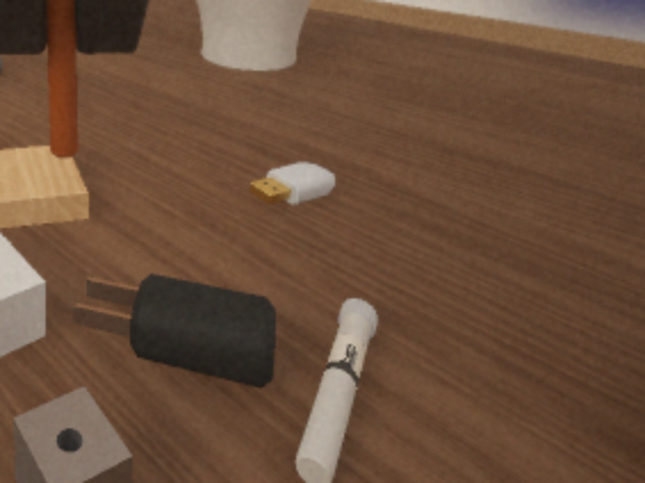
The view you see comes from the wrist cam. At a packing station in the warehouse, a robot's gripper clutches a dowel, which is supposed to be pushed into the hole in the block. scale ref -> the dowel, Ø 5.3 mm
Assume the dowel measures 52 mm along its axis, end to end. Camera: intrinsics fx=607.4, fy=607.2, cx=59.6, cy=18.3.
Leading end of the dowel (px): (64, 154)
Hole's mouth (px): (69, 440)
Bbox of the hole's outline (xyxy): [56, 428, 82, 452]
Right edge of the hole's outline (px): (82, 440)
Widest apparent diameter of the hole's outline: 27 px
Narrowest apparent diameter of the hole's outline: 24 px
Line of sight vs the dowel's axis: 65°
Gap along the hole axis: 66.5 mm
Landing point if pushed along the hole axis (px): (66, 440)
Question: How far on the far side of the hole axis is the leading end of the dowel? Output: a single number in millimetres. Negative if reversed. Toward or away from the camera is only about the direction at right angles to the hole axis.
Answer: 0.0
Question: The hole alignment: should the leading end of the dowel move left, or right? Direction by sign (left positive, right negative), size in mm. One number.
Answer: -0.7
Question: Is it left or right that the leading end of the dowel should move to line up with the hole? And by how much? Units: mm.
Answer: Right, 0.7 mm
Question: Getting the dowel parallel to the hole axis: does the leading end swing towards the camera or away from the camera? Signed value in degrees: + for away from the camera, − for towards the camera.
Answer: 2
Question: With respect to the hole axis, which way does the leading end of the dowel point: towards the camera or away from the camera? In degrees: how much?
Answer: Towards, 2°
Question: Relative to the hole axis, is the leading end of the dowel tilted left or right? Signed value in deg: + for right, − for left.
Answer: 1
